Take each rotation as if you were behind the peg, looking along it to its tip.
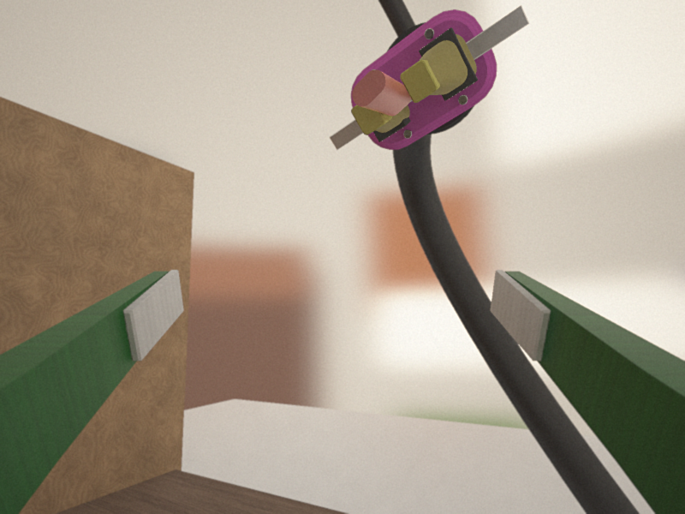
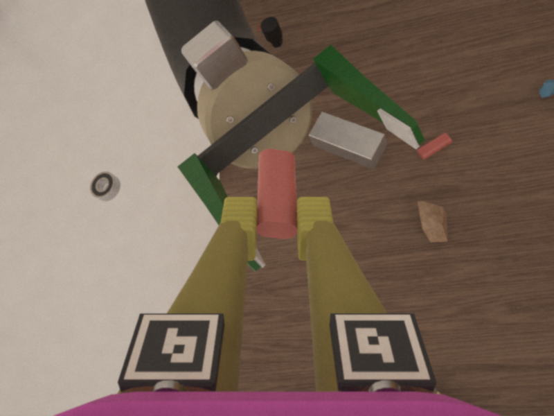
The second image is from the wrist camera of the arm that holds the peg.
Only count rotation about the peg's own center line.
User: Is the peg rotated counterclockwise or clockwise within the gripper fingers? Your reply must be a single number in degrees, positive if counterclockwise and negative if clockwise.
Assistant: -10

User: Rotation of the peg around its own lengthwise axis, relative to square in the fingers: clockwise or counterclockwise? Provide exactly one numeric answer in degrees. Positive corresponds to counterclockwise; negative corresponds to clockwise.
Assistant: -10
